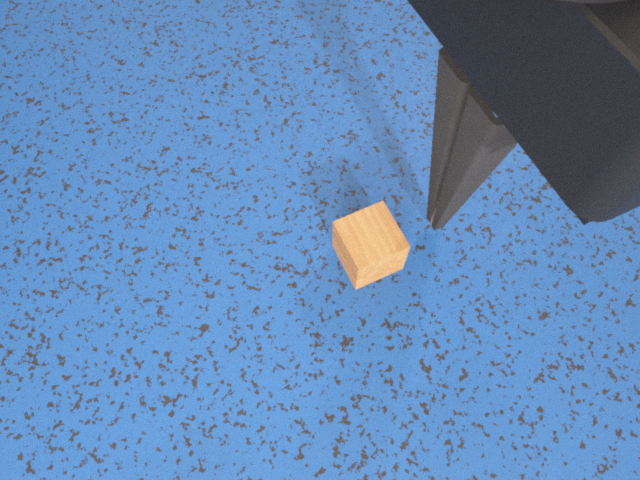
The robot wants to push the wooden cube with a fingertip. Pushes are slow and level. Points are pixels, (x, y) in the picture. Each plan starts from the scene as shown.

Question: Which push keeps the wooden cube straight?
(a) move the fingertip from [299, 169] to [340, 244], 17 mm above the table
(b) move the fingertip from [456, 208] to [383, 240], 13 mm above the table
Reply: (b)
